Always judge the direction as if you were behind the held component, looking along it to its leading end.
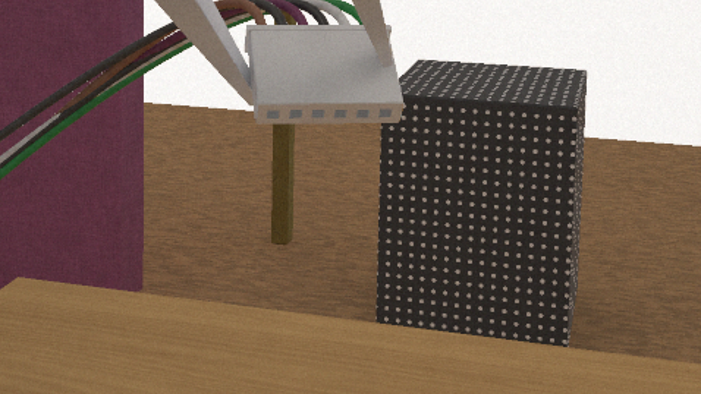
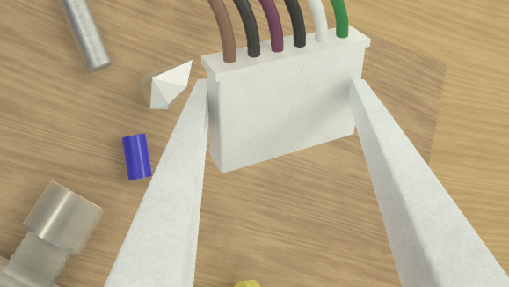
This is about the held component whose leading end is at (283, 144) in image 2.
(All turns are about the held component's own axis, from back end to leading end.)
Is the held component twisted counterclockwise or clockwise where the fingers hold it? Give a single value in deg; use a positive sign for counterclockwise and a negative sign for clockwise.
25
